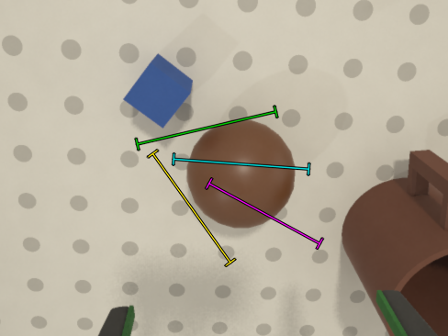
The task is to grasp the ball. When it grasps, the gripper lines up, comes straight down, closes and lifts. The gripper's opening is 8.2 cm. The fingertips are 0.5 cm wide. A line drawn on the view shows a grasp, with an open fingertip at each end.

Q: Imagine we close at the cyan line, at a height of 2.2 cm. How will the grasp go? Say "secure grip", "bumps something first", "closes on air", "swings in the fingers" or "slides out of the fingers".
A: secure grip
